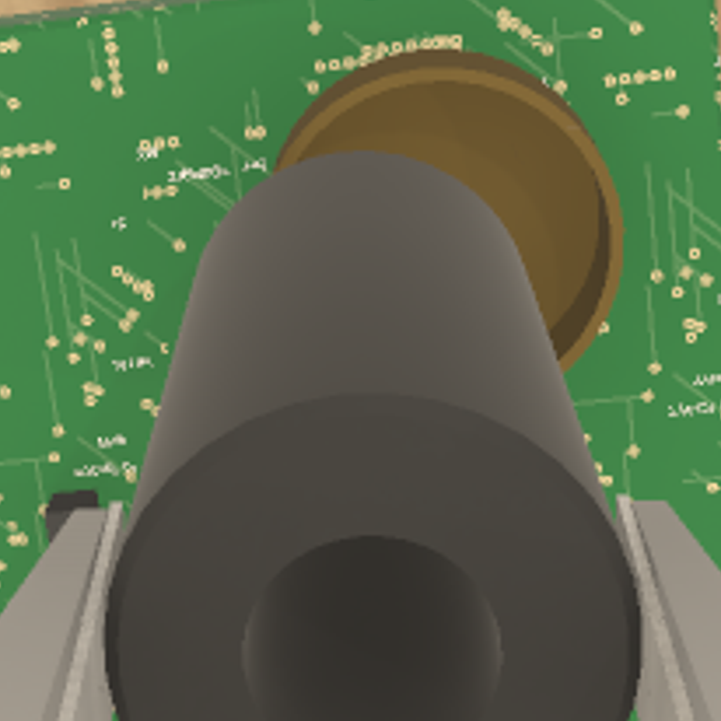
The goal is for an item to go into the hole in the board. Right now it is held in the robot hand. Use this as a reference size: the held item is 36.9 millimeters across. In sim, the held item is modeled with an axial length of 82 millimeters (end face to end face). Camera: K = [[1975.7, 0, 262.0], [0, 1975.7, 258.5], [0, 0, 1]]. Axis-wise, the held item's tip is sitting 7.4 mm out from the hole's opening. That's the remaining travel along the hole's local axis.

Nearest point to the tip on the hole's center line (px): (442, 265)
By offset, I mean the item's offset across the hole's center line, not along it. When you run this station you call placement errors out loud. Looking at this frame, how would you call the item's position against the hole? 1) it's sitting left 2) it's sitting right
1
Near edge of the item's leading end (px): (355, 151)
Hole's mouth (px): (440, 247)
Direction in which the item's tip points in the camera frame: [0.04, -0.25, 0.97]
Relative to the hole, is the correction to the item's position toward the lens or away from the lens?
Toward the lens
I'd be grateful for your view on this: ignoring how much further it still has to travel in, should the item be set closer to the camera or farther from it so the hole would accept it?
closer
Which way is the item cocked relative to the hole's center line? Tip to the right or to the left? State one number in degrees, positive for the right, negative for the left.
-1.4
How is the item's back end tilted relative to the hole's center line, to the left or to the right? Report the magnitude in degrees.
Right, 1.4°
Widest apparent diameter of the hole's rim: 338 px
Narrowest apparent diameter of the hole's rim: 324 px
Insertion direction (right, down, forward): [0.06, -0.26, 0.96]
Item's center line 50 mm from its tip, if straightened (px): (351, 490)
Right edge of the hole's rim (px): (610, 244)
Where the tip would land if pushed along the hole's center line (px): (361, 299)
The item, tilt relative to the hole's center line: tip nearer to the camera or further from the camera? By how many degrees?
Further, 0.5°
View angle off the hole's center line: 14.8°
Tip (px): (360, 318)
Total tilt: 1.5°
